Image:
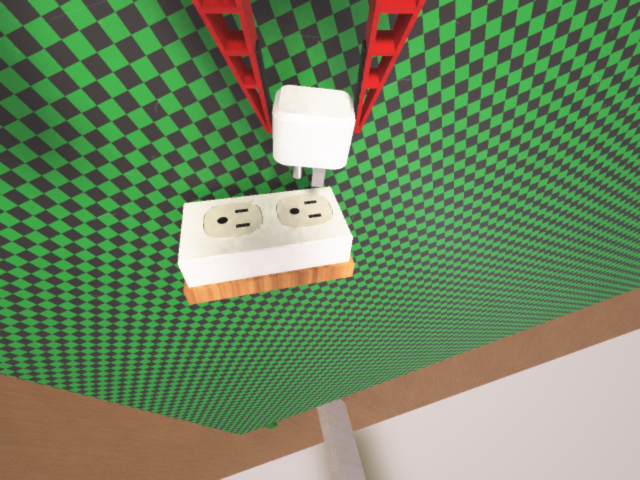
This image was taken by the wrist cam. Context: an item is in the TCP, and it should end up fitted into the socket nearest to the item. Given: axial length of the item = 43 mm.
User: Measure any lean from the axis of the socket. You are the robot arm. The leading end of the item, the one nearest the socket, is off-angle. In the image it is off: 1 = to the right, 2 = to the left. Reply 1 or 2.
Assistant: 2

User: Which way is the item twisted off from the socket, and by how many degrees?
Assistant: Clockwise, 14°

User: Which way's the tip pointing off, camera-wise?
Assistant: Away from the camera.

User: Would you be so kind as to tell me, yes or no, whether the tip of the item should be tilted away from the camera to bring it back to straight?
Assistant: No

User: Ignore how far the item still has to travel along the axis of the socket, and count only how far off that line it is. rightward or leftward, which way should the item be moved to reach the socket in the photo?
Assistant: leftward

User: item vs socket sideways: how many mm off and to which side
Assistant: 2.0 mm, right
